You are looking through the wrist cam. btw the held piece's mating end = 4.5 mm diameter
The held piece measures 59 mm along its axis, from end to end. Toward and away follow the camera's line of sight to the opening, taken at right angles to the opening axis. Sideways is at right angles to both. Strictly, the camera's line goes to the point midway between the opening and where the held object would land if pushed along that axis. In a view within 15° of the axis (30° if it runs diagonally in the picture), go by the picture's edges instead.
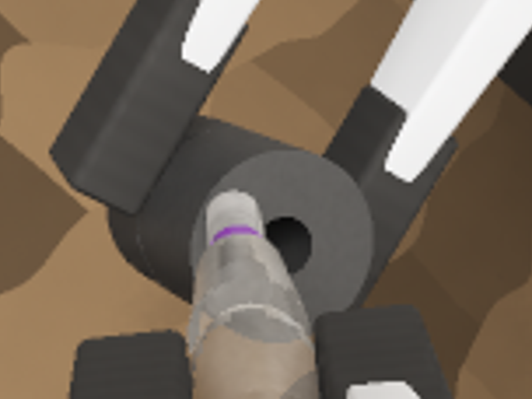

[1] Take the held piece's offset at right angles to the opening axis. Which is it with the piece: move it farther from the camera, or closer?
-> Move it farther from the camera, 6 mm.
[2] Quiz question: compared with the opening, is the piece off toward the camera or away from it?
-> Toward it
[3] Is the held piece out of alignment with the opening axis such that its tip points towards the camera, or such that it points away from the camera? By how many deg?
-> away, 12°
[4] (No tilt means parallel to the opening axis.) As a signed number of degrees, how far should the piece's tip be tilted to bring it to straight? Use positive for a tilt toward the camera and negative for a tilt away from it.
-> +12°
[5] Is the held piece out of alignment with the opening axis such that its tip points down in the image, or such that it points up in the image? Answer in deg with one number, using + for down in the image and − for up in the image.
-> -16
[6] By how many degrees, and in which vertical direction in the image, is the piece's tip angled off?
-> 16° up
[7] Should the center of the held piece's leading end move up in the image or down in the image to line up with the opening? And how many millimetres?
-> 0 mm
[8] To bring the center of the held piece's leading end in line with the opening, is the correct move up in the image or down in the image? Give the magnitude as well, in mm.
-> 0 mm
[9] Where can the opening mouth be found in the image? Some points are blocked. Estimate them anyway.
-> (283, 246)
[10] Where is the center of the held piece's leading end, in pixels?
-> (233, 216)
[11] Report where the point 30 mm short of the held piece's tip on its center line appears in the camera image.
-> (253, 365)
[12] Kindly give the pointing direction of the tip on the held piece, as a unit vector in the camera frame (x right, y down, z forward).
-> [-0.11, -0.31, 0.94]
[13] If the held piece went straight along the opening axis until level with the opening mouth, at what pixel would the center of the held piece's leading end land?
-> (225, 212)
